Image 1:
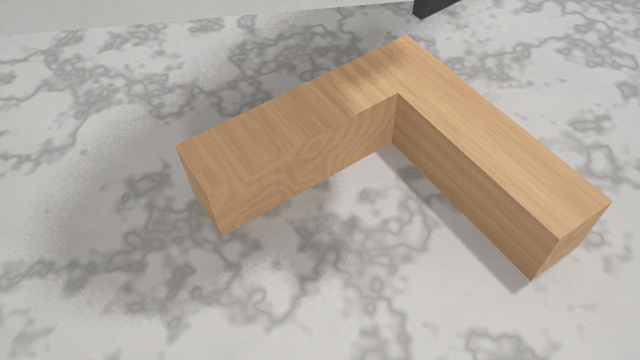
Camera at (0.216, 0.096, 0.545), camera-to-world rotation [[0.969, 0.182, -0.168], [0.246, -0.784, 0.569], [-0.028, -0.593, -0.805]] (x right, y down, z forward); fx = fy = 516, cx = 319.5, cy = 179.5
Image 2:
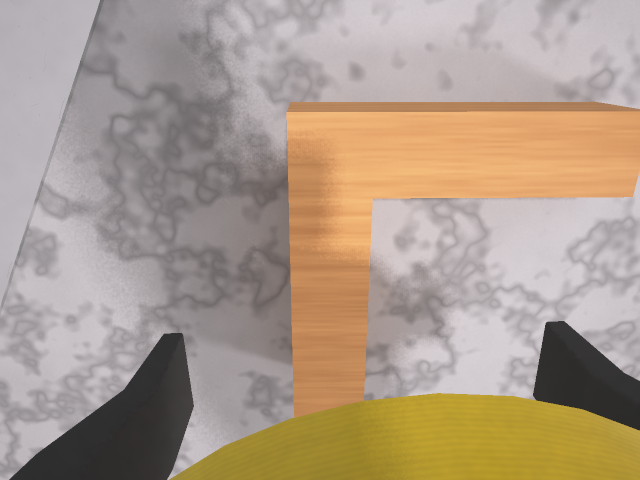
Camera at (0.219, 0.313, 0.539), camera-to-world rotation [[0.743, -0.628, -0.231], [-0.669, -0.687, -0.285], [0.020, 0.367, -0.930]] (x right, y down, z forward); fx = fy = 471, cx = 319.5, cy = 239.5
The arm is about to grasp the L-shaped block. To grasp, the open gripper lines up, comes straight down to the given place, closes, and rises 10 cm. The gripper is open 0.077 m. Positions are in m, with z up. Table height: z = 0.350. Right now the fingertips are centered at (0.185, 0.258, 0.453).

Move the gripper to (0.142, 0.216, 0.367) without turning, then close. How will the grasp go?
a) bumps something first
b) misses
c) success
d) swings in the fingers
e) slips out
c
